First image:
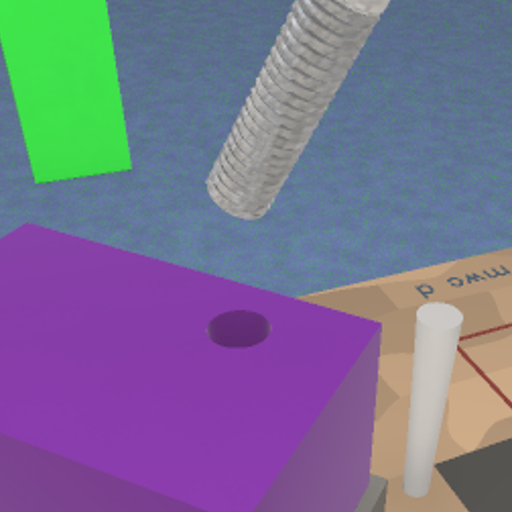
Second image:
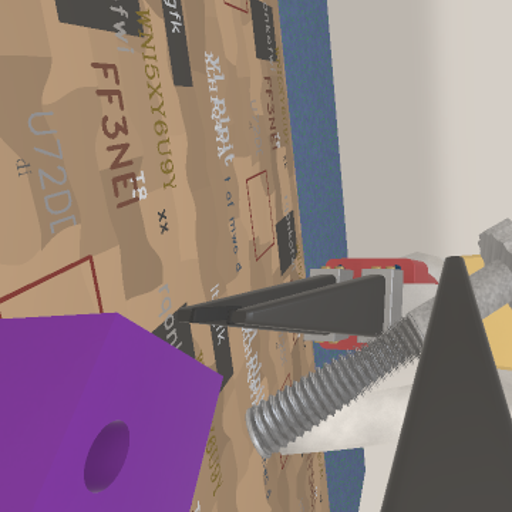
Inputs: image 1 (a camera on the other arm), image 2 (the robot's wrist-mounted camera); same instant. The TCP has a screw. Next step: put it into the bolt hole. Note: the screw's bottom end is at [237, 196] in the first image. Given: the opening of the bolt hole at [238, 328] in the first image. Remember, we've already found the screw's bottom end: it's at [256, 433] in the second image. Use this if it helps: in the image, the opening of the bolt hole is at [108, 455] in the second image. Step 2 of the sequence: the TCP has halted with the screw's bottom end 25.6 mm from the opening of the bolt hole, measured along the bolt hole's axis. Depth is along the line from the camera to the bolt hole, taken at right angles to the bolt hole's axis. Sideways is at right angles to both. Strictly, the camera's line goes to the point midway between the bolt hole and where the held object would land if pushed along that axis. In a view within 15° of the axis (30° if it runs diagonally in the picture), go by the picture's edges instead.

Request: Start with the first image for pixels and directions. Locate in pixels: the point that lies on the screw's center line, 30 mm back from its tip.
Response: [330, 21]
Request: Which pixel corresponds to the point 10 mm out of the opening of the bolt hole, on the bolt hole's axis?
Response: [235, 279]
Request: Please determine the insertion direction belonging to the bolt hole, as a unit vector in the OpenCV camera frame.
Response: [-0.05, 0.77, 0.64]
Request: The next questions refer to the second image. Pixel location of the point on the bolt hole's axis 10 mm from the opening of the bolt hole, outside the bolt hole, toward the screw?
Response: [165, 451]
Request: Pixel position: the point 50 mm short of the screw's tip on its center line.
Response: [476, 296]
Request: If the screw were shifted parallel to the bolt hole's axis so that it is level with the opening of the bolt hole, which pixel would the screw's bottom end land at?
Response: [116, 443]
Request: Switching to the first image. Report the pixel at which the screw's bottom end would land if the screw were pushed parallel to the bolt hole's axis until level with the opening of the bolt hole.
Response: [245, 334]
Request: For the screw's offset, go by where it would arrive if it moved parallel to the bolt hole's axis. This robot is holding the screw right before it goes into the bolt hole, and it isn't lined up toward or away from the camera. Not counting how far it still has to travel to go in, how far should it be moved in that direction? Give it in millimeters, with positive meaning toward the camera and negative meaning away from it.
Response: -1.8 mm
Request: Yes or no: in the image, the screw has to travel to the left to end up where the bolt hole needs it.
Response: Yes
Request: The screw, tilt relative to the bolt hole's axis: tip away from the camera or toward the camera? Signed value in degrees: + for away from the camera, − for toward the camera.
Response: 15
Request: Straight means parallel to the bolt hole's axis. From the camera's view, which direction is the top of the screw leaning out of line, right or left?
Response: Right
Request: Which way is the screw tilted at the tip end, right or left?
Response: Left
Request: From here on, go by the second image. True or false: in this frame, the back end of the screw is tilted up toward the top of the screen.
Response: True
